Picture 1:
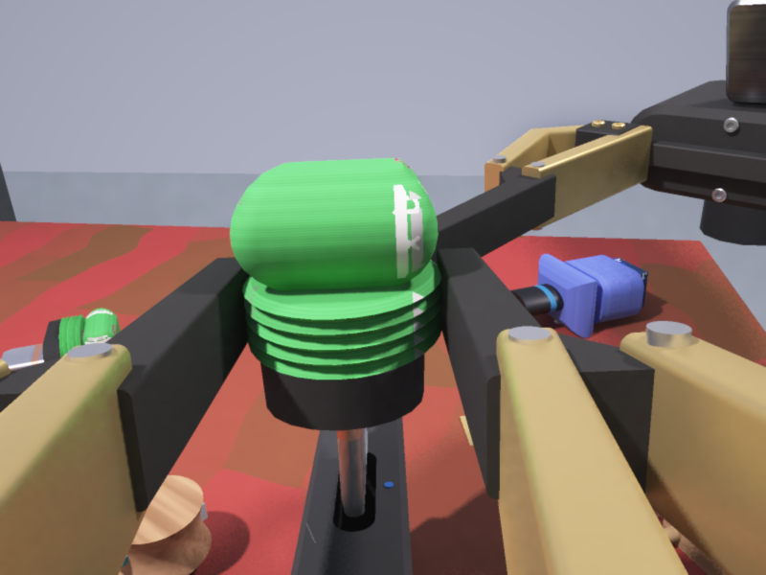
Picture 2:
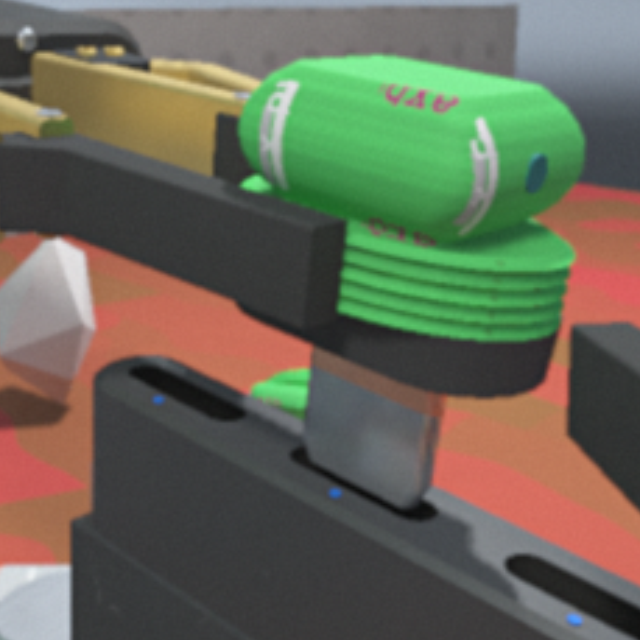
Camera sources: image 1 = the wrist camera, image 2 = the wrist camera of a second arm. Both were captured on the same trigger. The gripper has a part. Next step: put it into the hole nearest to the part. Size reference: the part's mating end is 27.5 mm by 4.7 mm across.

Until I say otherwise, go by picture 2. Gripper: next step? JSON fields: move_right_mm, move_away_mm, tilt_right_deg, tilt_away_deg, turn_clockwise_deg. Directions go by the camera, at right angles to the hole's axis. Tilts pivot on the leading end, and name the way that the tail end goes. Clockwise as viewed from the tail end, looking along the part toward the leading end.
{"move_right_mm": 0.0, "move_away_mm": 0.0, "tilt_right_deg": 0, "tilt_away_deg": 0, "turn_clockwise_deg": 0}
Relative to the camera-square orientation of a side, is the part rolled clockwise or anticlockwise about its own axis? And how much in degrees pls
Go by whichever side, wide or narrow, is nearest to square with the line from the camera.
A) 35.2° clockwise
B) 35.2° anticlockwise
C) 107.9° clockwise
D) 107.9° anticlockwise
A
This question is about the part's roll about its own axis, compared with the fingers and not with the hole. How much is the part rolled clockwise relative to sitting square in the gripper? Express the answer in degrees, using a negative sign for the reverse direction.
0.0
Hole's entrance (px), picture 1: [356, 487]
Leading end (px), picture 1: [356, 485]
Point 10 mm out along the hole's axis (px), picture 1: [354, 445]
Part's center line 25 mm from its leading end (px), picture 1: [350, 379]
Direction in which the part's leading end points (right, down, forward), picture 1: [0.04, 0.96, 0.27]
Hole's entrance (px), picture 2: [361, 481]
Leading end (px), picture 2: [361, 479]
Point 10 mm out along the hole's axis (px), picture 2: [368, 431]
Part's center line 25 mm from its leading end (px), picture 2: [380, 347]
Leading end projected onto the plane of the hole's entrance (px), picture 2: [361, 481]
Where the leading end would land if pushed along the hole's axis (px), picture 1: [356, 487]
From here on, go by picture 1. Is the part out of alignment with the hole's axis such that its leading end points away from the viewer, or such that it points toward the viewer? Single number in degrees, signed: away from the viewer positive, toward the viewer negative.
0.0
